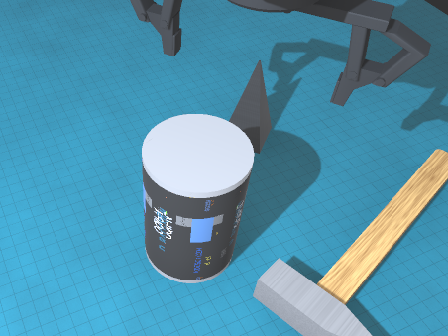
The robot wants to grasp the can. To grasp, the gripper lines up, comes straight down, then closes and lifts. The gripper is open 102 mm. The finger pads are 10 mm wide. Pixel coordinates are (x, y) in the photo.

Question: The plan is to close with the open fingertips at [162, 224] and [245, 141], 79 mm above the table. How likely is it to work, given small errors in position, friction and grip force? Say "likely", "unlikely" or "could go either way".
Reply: likely
